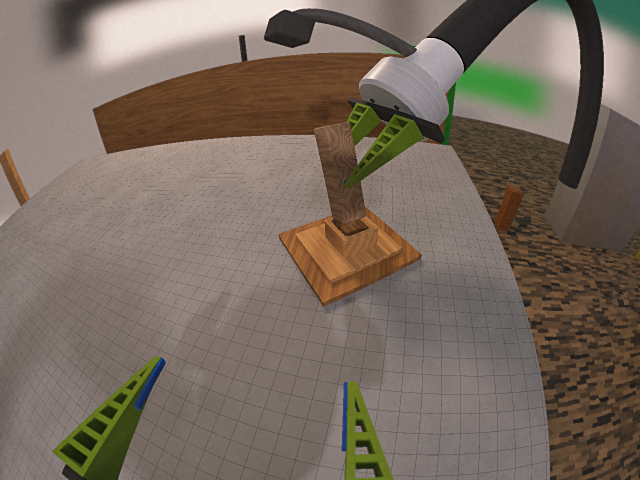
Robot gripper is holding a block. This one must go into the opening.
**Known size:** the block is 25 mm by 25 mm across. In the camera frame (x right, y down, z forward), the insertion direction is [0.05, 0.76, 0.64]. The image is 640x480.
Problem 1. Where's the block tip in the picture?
(349, 217)
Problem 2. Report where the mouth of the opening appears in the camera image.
(351, 223)
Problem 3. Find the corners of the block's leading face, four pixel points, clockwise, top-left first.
(333, 219), (353, 211), (366, 216), (345, 224)
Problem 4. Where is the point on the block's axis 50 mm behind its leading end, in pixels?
(339, 166)
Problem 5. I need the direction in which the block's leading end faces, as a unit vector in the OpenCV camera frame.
[0.21, 0.90, 0.39]
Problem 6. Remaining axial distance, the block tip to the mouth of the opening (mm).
4.0 mm
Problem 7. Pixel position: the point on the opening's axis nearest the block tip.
(351, 220)
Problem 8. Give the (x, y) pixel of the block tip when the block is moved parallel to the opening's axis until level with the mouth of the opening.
(349, 221)
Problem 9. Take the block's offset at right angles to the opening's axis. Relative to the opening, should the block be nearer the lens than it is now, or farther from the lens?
Nearer
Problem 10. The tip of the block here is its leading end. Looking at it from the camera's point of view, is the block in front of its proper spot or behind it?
behind
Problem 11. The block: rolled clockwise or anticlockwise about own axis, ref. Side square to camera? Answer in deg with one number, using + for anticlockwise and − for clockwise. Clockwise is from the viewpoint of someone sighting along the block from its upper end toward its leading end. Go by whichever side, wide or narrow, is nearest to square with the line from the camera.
27.7
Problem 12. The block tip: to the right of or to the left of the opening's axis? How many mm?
left, 1.8 mm
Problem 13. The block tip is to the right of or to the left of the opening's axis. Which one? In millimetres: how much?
left, 1.8 mm
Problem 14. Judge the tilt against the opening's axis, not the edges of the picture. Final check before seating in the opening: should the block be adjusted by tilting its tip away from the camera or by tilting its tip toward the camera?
It should be adjusted by tilting its tip 15.5° away from the camera.
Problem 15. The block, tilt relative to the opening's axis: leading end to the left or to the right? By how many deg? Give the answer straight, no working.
right, 10.7 deg
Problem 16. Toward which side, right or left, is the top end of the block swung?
left
